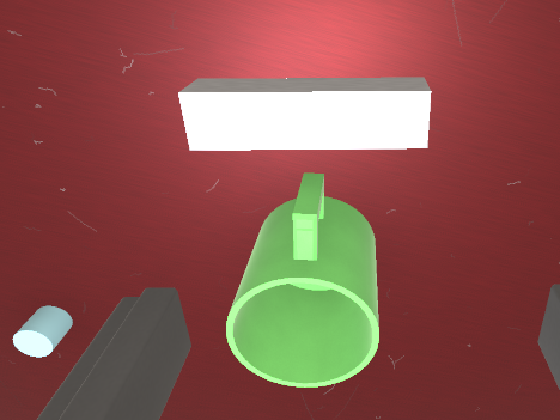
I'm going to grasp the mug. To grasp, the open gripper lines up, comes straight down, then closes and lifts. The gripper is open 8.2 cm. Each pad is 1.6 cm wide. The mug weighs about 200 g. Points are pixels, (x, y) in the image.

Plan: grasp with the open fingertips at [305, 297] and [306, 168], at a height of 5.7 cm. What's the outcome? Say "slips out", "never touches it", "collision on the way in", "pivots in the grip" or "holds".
holds
